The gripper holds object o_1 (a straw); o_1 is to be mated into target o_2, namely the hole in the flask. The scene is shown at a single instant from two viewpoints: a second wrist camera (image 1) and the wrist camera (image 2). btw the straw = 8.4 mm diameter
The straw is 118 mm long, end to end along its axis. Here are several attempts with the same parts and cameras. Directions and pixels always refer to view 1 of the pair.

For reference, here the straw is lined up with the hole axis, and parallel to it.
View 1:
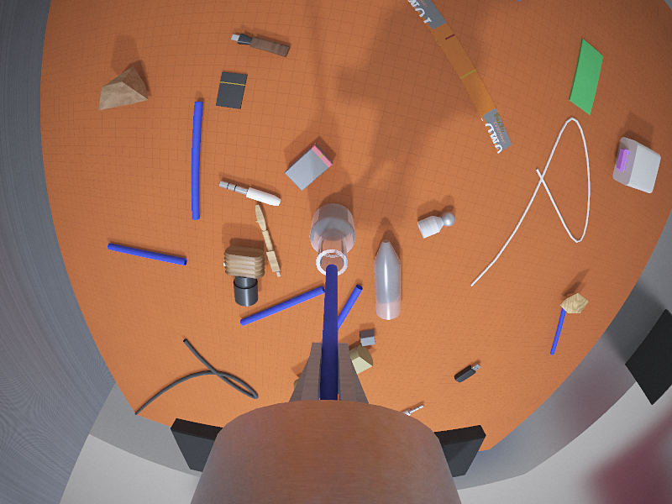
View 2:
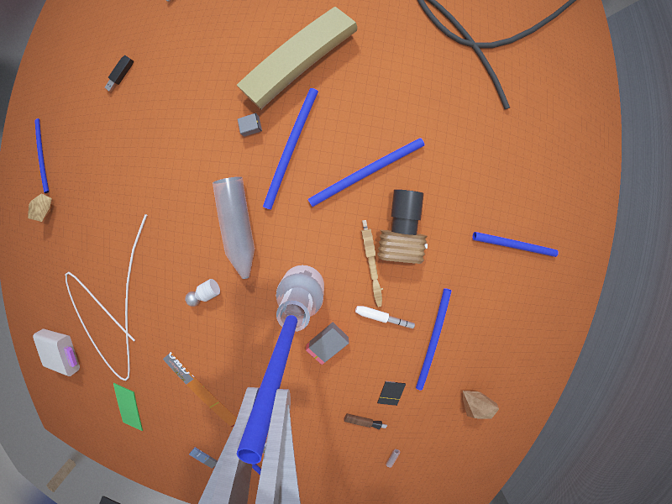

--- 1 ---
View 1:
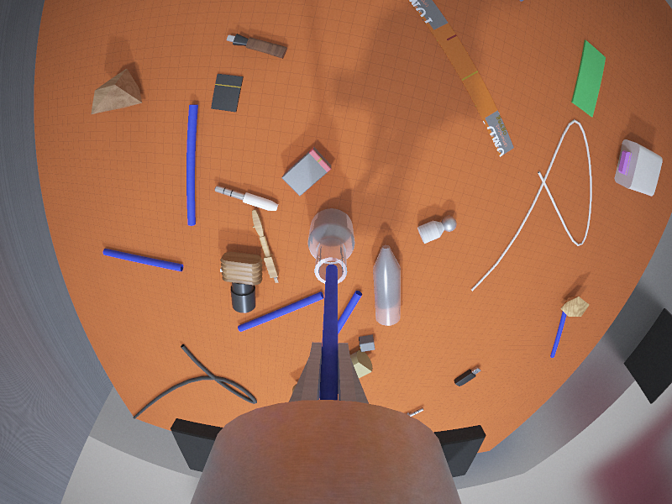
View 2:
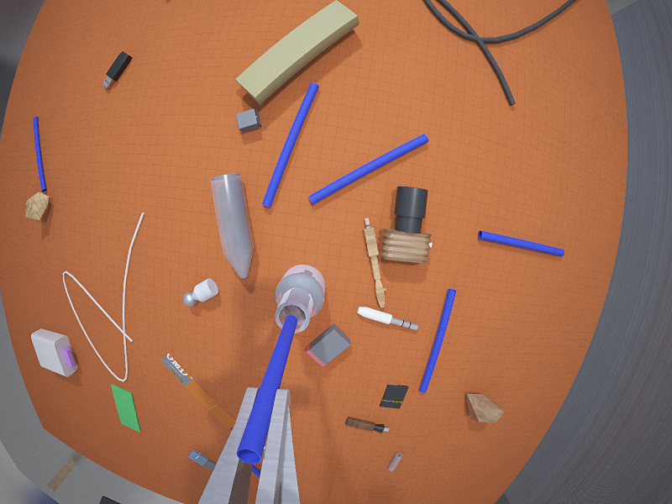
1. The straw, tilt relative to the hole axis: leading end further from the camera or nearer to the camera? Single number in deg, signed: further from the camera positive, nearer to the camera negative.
0
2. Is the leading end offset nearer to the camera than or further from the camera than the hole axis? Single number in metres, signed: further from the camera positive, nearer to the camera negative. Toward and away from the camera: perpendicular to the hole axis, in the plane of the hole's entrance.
-0.0023

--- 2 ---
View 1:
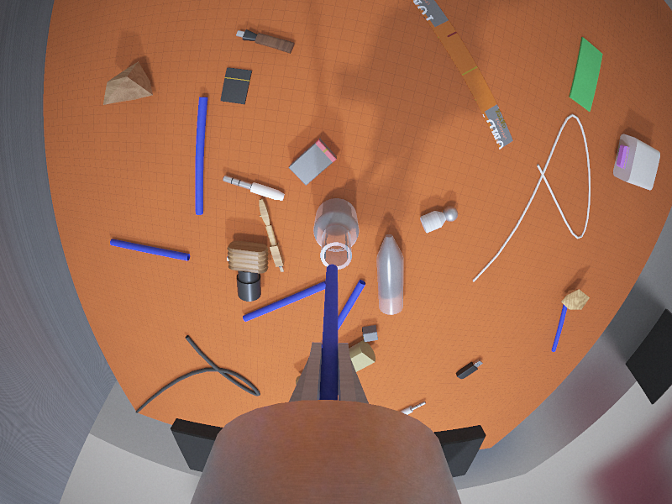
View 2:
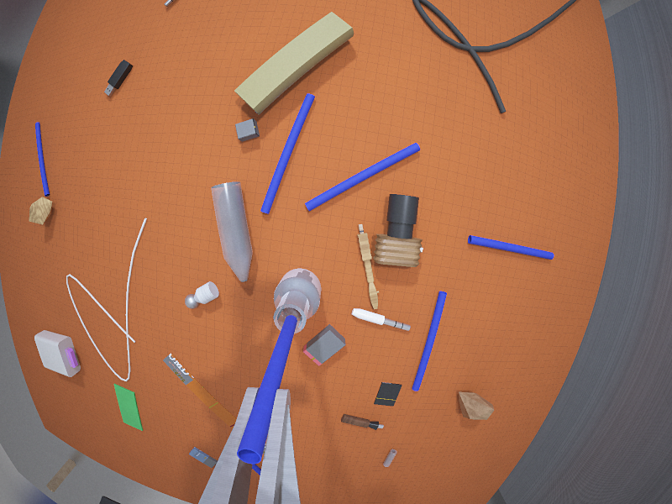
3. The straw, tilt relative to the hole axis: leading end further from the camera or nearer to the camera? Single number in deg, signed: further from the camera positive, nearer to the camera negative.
0
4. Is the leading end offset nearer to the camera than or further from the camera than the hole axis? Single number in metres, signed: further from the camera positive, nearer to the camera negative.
0.0039

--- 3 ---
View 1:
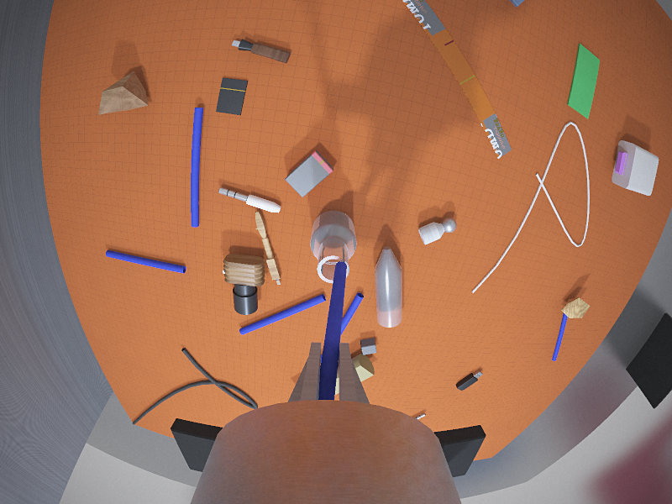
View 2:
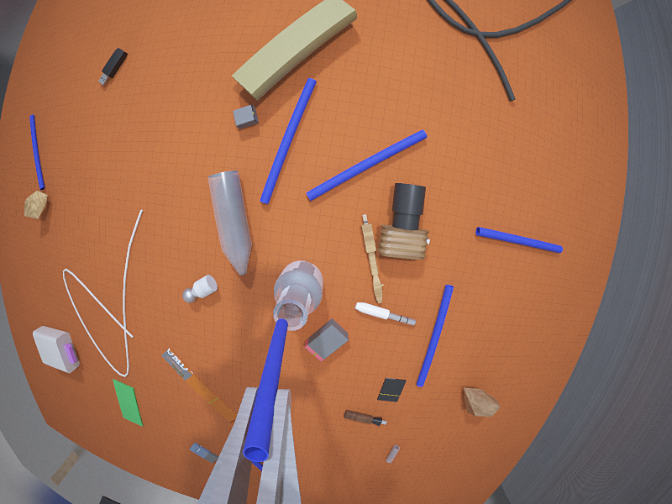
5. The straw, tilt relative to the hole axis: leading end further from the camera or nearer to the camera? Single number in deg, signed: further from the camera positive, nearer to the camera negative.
-4
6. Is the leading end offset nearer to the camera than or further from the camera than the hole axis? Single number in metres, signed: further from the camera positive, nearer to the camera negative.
-0.0051

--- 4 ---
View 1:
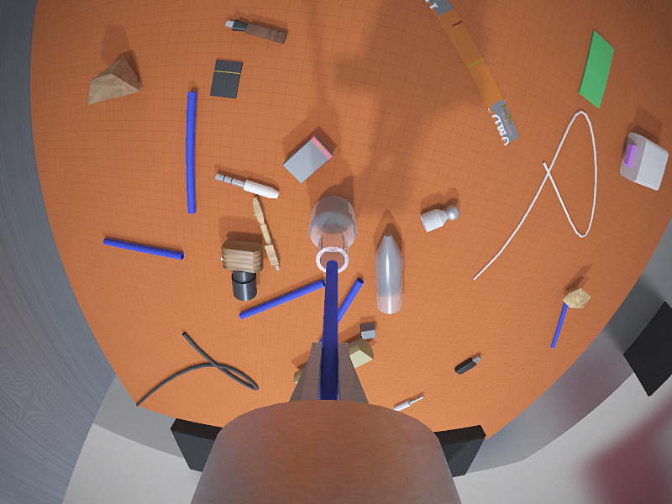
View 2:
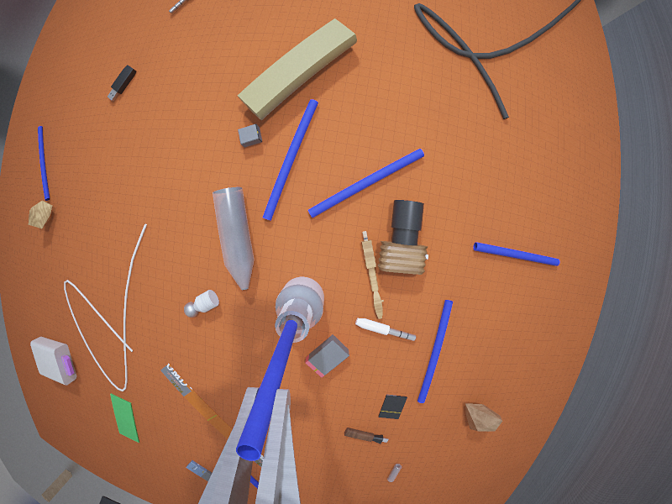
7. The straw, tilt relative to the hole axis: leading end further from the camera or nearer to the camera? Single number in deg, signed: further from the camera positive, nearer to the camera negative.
1
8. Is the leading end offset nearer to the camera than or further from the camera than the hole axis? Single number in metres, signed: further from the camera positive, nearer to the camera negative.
0.0021

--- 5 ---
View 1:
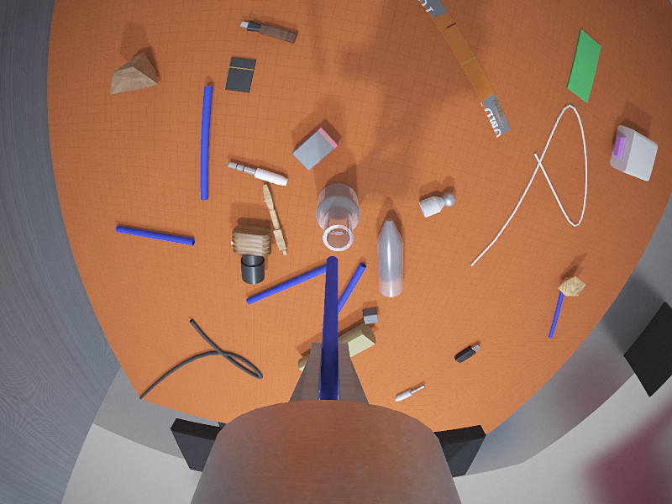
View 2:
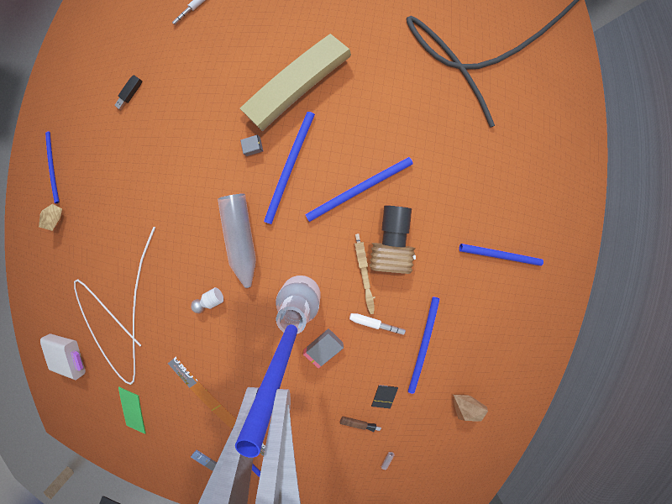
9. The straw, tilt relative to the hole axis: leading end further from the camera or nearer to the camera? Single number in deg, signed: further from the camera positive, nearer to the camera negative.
-3
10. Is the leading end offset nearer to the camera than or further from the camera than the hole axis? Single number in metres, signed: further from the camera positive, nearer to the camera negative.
0.0032
